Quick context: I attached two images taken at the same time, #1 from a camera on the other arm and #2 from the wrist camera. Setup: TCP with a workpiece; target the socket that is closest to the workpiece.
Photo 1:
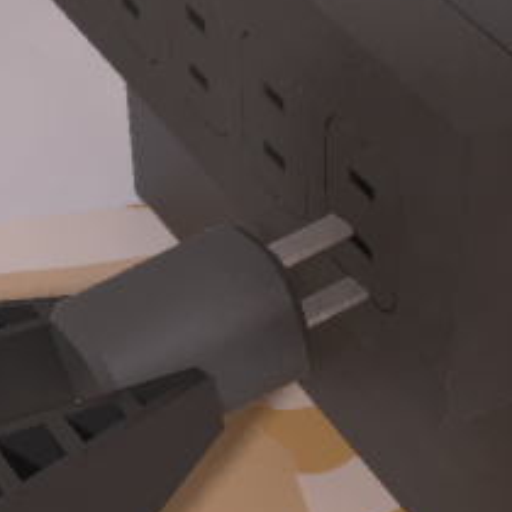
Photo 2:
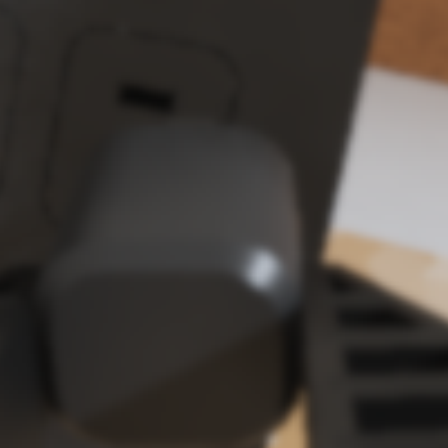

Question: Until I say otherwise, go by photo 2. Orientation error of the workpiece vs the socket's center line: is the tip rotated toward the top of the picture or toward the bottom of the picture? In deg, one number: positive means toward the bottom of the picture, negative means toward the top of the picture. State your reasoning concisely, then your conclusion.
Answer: Tip at (194, 165)
50 mm back along its center line: (167, 357)
If it were straight, that would be at (178, 290)
The difference has a component of 69.3 px toward the bottom of the picture
At about 9.42 px/mm, that's 69.3 / 9.42 = 7.4 mm
Its back end leans asin(7.4 / 50) = 9° that way, so its tip points toward the top of the picture
Answer: -9
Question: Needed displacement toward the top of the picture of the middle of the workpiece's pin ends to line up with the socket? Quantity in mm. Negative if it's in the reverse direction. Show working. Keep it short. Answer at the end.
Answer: Tip at (194, 165), socket at (138, 142)
Gap along the axis ≈ 6.6 mm
Pushed straight in, it lands at (196, 154)
Its miss has a component of 12.1 px toward the bottom of the picture
Scale that way ≈ 6.82 px/mm
Offset = 12.1 / 6.82 = 1.8 mm
Answer: 1.8
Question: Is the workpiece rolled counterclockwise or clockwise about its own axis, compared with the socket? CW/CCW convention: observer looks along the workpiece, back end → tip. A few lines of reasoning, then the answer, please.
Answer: Across its tip, its midline runs from (172, 165) to (217, 165)
Matched to the socket, that would run from (172, 161) to (217, 169)
So it's rolled about 13° counterclockwise
Answer: Counterclockwise
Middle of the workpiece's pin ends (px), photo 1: (352, 254)
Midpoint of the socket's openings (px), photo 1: (360, 216)
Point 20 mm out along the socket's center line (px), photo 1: (259, 251)
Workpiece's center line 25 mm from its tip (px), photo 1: (225, 318)
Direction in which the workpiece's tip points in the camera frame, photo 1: [0.86, -0.46, 0.24]
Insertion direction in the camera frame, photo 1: [0.87, -0.36, 0.35]
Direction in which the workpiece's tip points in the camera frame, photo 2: [0.01, -0.30, 0.95]
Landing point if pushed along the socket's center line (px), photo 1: (385, 242)
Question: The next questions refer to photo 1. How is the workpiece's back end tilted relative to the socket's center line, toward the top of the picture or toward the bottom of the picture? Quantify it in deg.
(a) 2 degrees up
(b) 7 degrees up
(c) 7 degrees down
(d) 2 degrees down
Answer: c
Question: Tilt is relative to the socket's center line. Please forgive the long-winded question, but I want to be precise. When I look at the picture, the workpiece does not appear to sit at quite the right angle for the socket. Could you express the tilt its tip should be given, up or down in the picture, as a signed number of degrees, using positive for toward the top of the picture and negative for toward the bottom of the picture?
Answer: -7°
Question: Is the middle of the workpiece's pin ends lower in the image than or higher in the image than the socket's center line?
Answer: Lower
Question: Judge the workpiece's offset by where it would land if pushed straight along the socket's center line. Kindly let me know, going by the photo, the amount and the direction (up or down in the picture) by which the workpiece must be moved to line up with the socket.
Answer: Up, 5.7 mm
